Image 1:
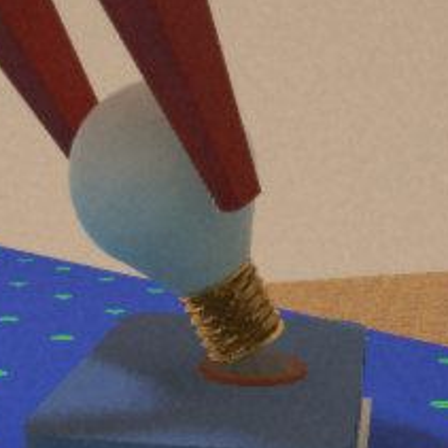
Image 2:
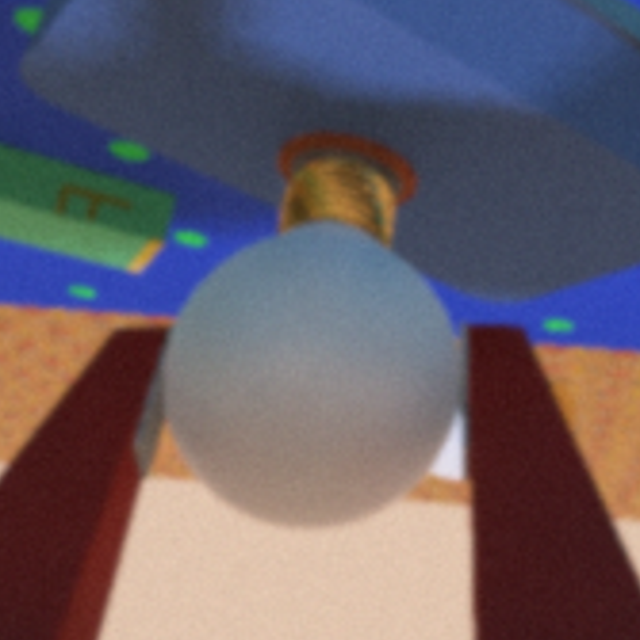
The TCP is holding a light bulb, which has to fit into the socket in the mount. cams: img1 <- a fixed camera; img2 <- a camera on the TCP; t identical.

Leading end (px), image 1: (248, 342)
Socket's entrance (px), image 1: (252, 364)
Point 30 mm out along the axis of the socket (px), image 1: (257, 218)
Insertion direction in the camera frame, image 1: [0.01, 0.94, 0.34]
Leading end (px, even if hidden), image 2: (339, 200)
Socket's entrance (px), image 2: (345, 178)
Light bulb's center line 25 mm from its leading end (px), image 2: (324, 306)
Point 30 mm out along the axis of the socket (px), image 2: (305, 355)
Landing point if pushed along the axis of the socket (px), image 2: (345, 174)
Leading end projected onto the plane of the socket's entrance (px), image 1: (247, 365)
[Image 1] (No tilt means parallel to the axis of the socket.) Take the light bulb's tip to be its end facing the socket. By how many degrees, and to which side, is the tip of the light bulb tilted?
27° to the right
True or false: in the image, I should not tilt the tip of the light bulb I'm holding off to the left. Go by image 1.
False
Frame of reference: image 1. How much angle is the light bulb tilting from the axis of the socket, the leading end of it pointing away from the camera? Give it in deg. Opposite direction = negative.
8
